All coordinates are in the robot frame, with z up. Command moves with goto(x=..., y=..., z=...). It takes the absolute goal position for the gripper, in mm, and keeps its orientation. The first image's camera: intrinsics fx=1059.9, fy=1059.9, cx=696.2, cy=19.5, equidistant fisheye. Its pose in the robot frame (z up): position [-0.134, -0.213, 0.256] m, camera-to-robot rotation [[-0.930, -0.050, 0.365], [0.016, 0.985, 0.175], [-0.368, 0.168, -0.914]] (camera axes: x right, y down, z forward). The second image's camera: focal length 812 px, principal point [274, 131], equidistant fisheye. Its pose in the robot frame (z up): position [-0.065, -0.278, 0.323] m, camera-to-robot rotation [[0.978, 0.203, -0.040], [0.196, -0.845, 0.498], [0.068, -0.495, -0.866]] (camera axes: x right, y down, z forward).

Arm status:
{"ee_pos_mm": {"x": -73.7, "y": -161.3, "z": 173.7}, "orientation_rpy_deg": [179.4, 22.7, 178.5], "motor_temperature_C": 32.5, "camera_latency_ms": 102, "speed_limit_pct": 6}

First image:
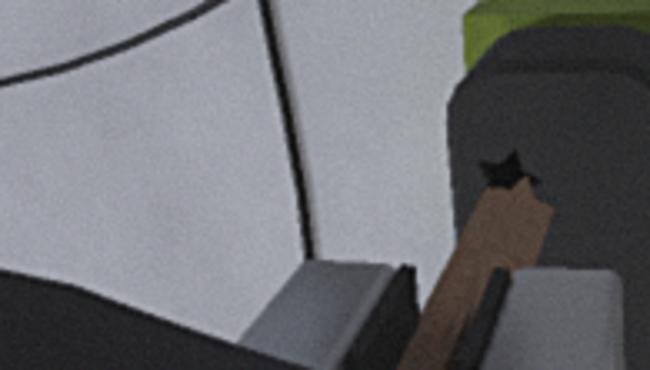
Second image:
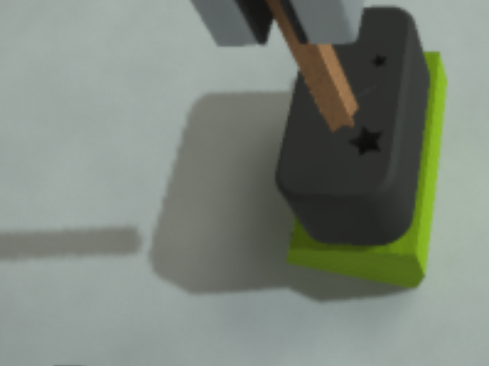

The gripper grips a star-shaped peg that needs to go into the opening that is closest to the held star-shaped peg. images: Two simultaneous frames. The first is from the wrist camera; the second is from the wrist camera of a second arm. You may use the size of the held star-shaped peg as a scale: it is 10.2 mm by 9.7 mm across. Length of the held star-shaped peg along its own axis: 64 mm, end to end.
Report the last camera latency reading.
102 ms

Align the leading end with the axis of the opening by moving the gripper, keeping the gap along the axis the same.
goto(x=-70.3, y=-160.5, z=175.1)

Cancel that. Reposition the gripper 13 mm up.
goto(x=-73.7, y=-161.3, z=186.7)
